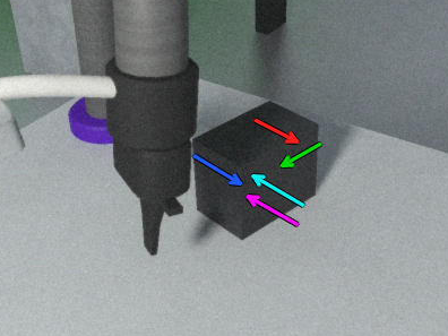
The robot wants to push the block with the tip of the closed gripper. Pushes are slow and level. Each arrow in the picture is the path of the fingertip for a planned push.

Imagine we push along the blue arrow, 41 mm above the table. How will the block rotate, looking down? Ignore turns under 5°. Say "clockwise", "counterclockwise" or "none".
counterclockwise
